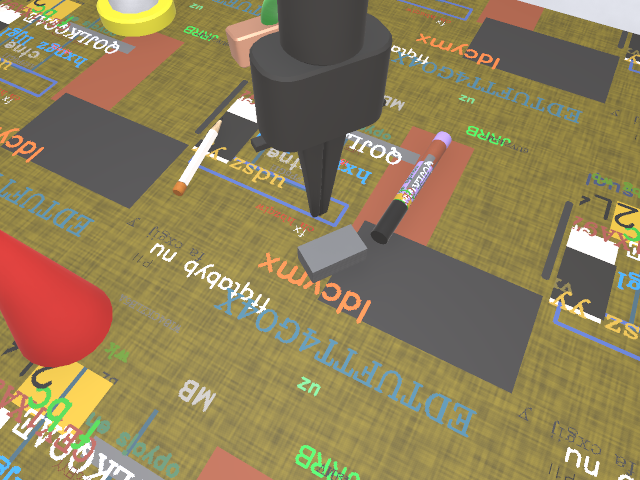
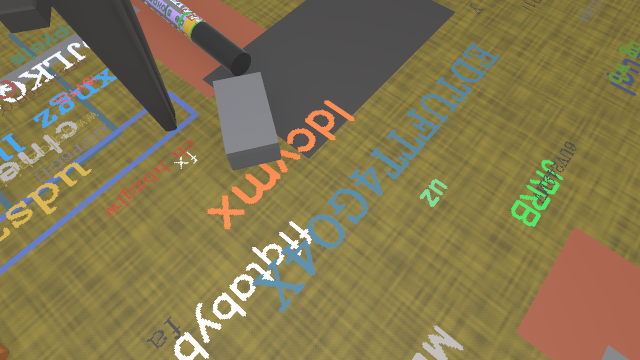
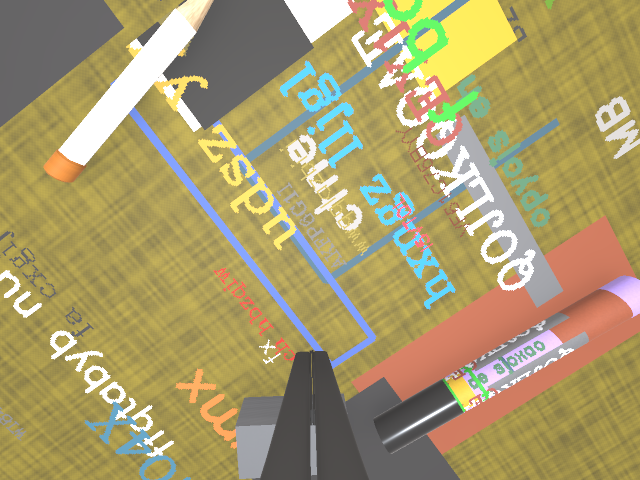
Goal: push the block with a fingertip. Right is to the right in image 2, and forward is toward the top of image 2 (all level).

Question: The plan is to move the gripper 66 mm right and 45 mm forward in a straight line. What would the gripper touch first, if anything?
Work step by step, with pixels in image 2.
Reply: Path of the gripper's tip: (171, 122) to (290, 63)
Height above the table: 10 mm to 10 mm
After 27 mm, a finger hits the block at (214, 87).
Answer: The block
